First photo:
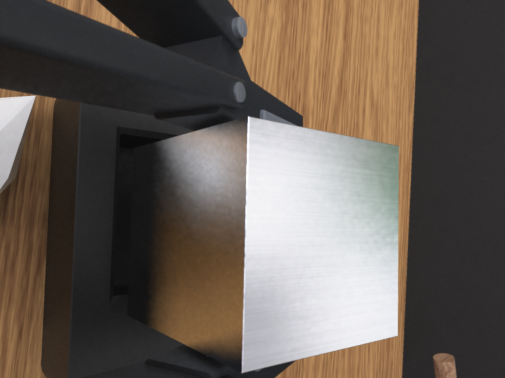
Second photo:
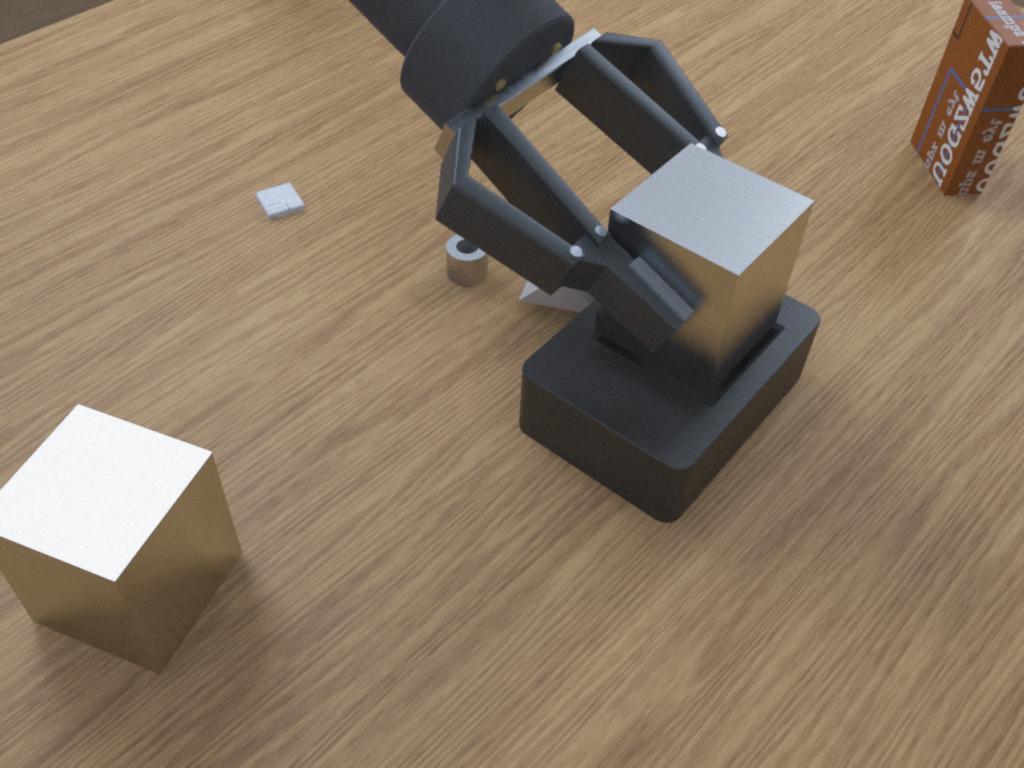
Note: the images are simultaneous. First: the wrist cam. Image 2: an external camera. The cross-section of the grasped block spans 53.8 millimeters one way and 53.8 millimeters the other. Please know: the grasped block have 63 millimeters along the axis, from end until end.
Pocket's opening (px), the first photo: [191, 215]
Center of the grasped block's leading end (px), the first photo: [202, 231]
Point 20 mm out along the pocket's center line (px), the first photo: [220, 216]
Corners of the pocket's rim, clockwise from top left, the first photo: [122, 132], [251, 150], [248, 284], [115, 296]
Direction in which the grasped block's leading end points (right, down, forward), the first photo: [-0.61, 0.03, 0.79]
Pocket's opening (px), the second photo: [688, 332]
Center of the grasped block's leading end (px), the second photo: [685, 326]
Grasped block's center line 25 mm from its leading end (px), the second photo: [696, 281]
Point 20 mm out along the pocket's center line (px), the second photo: [697, 297]
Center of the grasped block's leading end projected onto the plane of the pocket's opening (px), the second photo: [682, 339]
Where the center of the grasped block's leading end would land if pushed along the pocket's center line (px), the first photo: [191, 230]
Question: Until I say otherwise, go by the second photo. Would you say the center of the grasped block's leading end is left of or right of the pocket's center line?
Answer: Left
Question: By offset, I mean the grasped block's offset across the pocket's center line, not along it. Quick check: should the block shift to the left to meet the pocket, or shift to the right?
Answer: It should shift to the right.
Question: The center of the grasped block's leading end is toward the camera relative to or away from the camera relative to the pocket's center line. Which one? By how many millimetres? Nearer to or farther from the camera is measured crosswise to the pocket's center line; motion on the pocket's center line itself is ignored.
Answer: 5.1 mm toward
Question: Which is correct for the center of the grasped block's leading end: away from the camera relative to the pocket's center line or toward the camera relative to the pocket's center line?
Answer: Toward
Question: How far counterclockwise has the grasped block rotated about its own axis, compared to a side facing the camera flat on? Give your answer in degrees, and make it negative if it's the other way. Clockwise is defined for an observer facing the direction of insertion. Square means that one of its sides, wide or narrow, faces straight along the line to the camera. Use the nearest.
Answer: -24
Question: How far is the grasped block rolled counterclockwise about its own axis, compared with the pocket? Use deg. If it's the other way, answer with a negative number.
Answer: 0
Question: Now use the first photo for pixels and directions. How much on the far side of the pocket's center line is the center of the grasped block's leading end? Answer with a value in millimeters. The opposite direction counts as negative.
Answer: 0.6
